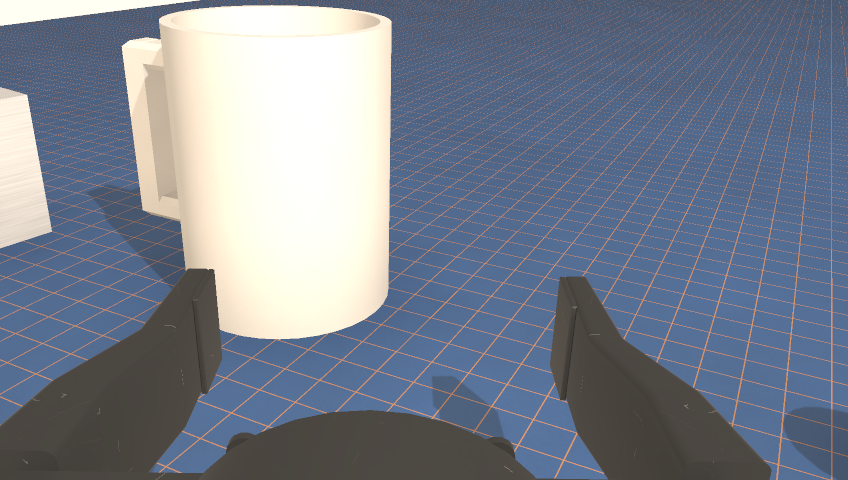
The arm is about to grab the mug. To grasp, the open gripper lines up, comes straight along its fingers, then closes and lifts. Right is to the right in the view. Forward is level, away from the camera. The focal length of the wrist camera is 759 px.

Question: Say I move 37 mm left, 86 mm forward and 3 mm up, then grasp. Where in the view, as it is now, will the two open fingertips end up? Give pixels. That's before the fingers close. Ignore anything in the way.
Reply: (170, 177) and (404, 183)

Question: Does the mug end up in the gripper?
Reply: Yes.
